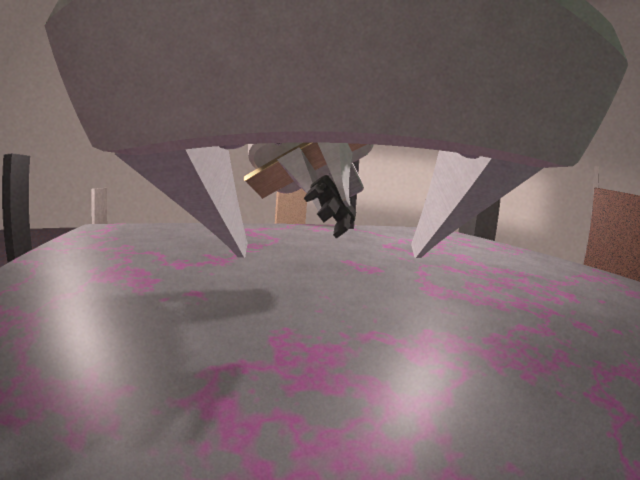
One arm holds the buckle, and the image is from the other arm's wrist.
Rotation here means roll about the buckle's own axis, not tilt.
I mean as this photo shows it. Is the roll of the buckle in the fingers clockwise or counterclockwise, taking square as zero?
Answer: counterclockwise
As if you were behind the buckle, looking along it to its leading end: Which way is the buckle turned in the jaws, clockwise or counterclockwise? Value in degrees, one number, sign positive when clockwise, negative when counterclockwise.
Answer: 11
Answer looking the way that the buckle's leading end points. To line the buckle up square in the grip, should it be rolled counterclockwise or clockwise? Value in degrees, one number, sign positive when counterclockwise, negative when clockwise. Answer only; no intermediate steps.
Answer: 11
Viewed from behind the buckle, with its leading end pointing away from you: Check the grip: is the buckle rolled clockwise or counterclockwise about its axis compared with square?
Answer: clockwise
